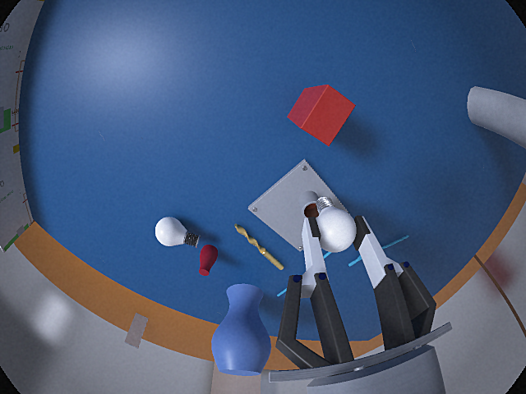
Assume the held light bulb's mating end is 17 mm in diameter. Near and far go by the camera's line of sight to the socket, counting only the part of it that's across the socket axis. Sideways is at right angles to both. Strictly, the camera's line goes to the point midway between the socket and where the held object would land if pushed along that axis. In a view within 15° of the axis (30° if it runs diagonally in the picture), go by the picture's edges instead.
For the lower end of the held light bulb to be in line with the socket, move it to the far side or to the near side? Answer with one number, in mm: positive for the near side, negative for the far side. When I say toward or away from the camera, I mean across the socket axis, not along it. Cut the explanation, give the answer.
-4
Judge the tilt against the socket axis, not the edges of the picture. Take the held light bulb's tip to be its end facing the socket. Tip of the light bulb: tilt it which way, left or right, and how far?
3° to the left
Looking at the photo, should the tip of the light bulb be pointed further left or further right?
It should be pointed further left.
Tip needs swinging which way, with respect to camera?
Away from the camera.
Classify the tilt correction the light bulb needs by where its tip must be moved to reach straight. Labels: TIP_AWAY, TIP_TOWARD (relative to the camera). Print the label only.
TIP_AWAY
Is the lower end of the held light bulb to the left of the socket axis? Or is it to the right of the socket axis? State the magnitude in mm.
13 mm right
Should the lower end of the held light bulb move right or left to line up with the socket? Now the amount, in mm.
13 mm left
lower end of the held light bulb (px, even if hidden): [324, 202]
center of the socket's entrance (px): [312, 211]
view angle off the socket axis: 36 degrees
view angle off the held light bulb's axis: 41 degrees
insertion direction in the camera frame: [0.00, -0.49, 0.87]
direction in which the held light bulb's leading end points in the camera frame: [0.00, -0.58, 0.81]
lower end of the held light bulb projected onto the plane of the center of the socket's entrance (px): [323, 202]
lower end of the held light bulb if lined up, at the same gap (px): [313, 211]
